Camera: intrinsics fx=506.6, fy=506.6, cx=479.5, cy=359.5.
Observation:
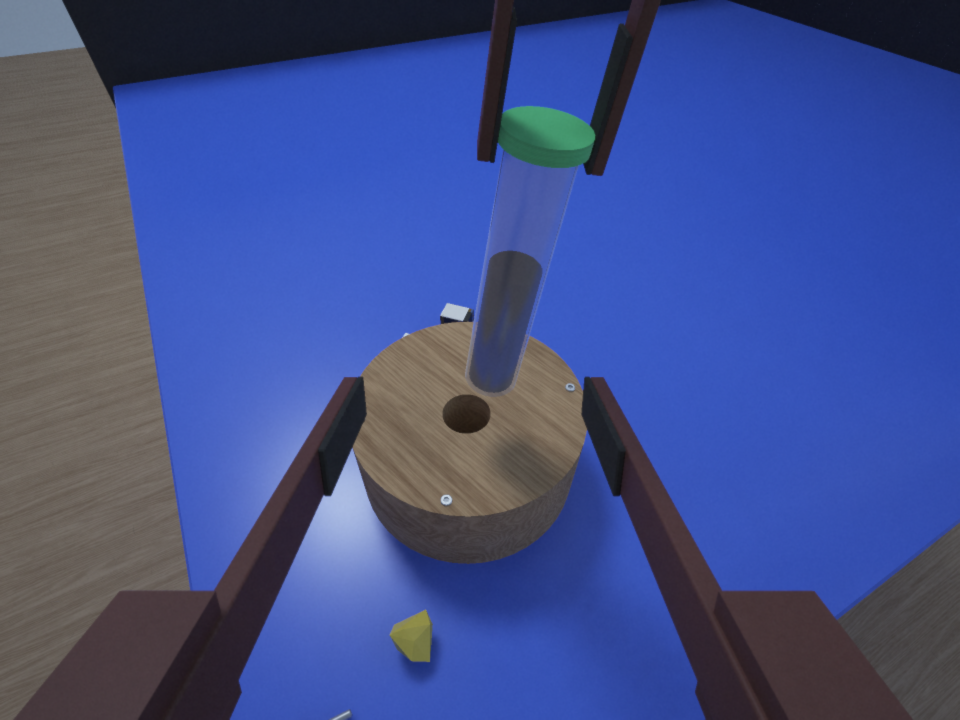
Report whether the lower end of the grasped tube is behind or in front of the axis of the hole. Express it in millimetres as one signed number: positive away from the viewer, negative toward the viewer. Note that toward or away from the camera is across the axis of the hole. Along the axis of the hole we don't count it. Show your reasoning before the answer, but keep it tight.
Lower end at (490, 377), hole at (466, 413)
Gap along the axis ≈ 44.0 mm
Pushed straight in, it lands at (488, 424)
Its miss has a component of 10.9 px toward the viewer
Scale that way ≈ 1.35 px/mm
Offset = 10.9 / 1.35 = 8.1 mm
Answer: -8.1

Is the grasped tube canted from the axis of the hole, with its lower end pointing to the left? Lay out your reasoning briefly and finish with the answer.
Lower end at (490, 377)
50 mm back along its center line: (506, 308)
If it were straight, that would be at (494, 308)
The difference has a component of 12.3 px to the right
At about 2.15 px/mm, that's 12.3 / 2.15 = 5.7 mm
Its back end leans asin(5.7 / 50) = 7° that way, so its lower end points to the left
Answer: yes
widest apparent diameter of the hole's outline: 48 px
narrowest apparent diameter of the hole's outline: 39 px
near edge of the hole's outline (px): (465, 433)
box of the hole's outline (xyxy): [442, 394, 490, 433]
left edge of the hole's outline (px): (442, 412)
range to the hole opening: 31.2 cm
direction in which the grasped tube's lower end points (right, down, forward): [-0.13, 0.67, 0.73]
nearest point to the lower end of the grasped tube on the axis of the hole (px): (466, 365)
